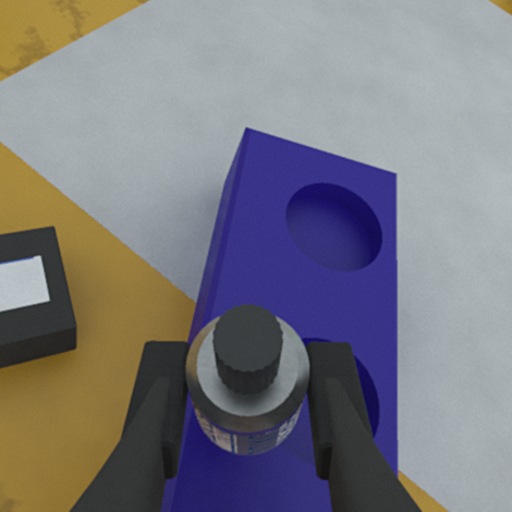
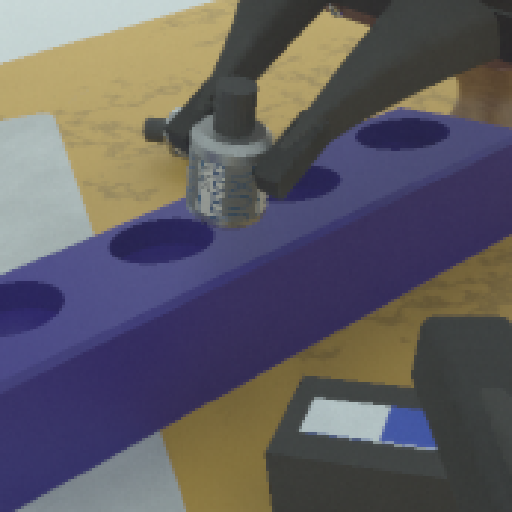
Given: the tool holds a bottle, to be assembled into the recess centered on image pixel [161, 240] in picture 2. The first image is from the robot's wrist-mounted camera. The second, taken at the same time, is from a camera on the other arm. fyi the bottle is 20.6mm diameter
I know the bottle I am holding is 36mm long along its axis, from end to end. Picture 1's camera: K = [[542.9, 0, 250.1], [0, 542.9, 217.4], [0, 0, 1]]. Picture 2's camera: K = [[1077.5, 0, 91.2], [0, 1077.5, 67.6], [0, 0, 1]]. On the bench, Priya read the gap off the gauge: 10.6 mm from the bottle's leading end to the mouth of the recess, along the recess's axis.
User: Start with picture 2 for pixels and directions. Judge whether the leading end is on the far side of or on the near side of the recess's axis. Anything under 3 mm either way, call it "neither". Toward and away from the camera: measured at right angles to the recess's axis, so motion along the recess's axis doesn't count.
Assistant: near side
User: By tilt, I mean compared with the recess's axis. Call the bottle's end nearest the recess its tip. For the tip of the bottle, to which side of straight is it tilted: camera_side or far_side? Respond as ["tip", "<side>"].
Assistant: ["tip", "far_side"]
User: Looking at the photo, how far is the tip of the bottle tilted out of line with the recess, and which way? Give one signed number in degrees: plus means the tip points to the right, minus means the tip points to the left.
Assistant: -10°
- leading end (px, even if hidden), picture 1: (247, 402)
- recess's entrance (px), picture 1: (321, 398)
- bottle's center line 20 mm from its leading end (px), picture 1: (247, 371)
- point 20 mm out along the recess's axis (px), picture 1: (358, 372)
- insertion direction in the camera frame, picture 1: [-0.26, 0.53, 0.81]
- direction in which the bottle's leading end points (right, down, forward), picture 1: [-0.01, 0.55, 0.84]
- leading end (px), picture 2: (225, 211)
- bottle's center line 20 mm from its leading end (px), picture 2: (232, 143)
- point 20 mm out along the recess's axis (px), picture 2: (151, 171)
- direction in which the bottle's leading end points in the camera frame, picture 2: [-0.02, 0.90, 0.43]
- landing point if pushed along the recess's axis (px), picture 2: (230, 248)
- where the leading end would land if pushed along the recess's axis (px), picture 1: (234, 414)
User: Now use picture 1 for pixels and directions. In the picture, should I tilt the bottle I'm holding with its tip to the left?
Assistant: Yes
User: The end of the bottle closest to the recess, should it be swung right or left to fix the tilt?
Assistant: It should be swung left.
